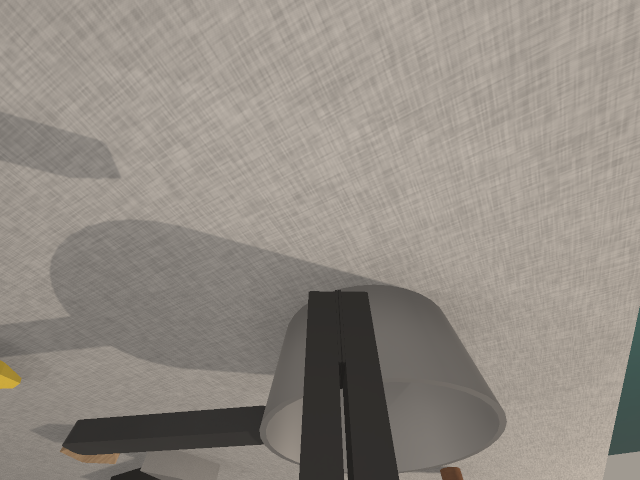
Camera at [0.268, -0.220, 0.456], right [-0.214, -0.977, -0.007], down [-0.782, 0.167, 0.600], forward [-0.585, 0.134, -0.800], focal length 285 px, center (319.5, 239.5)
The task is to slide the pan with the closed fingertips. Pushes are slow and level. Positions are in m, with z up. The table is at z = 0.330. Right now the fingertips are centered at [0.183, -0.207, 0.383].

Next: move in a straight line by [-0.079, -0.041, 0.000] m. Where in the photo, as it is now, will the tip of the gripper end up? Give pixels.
[440, 390]

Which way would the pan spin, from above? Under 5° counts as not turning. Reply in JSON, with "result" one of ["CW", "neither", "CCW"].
{"result": "CW"}

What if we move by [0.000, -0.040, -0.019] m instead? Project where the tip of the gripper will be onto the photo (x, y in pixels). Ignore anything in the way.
[429, 255]

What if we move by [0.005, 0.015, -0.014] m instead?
[297, 274]

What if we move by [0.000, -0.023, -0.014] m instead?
[390, 269]

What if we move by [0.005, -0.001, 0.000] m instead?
[337, 294]

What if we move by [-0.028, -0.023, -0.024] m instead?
[389, 297]

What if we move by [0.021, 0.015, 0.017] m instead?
[278, 308]

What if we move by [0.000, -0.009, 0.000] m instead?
[359, 300]
